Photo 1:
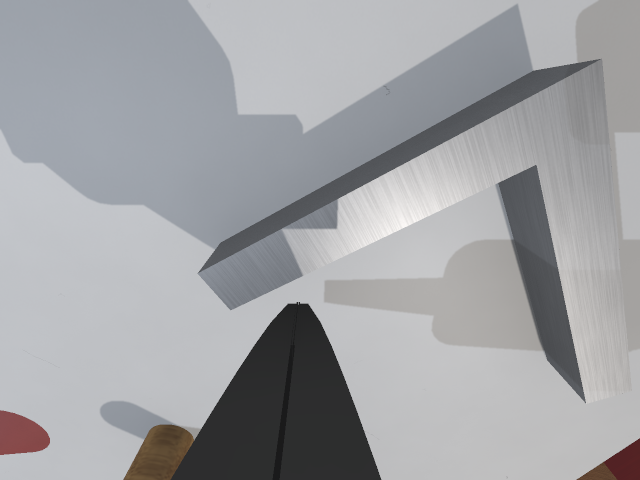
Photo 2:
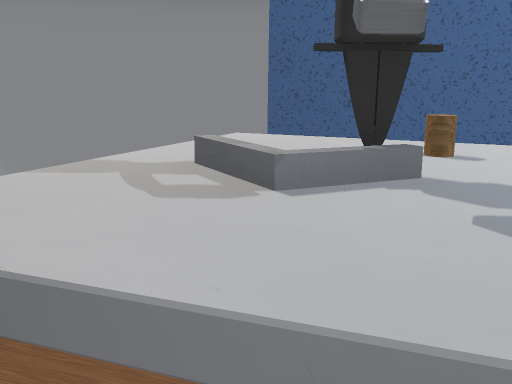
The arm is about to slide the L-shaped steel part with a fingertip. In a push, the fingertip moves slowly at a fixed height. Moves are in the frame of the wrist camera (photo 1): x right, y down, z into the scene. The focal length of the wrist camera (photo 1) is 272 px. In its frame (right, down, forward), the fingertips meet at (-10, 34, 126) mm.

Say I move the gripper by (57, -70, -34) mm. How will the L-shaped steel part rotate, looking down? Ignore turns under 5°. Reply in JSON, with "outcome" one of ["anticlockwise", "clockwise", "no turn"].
{"outcome": "clockwise"}

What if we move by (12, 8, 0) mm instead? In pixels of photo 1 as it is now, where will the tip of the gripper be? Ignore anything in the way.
(325, 331)

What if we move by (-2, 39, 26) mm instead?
(299, 370)
